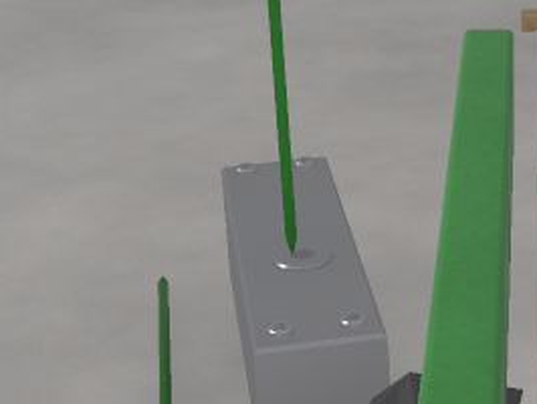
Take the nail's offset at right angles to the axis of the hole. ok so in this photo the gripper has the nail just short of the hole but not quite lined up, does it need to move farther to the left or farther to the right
farther to the right
